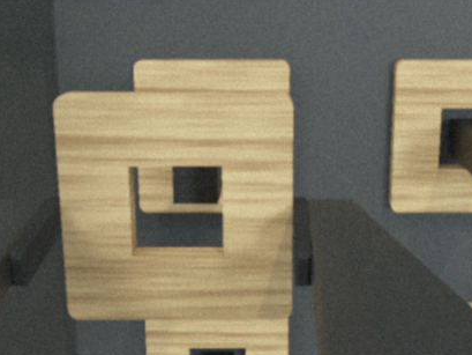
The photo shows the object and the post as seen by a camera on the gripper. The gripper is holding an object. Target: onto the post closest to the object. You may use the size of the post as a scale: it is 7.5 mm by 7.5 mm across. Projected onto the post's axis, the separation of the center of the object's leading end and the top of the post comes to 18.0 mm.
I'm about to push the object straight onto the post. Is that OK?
Yes. It's lined up and straight, so slide it straight on.

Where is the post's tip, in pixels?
(195, 182)

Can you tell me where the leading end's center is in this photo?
(179, 204)

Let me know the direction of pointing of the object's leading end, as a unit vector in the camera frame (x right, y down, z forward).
[0.00, -0.28, 0.96]

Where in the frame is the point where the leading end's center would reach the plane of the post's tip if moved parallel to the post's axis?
(191, 177)
